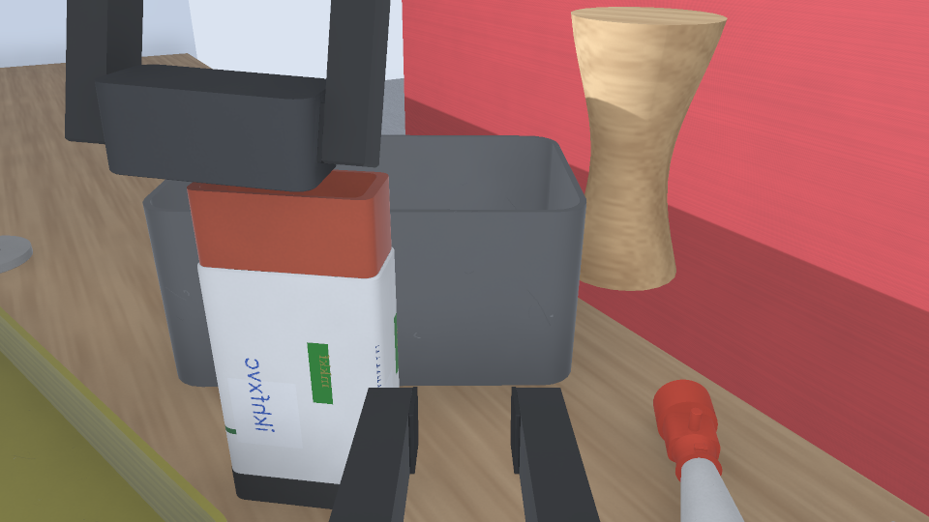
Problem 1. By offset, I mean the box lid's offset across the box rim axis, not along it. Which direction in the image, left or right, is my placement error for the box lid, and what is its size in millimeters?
Left, 15.7 mm

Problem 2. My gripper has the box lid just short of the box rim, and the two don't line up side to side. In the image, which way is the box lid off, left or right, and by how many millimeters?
Left, 15.7 mm

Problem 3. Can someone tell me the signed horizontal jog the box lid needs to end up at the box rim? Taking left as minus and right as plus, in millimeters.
+15.7 mm

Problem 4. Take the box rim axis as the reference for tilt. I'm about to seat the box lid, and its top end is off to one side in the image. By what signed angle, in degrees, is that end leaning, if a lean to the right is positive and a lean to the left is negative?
3°

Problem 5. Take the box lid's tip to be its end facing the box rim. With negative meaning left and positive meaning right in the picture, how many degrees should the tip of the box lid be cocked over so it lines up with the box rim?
3°

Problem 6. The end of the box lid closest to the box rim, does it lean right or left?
It leans left.
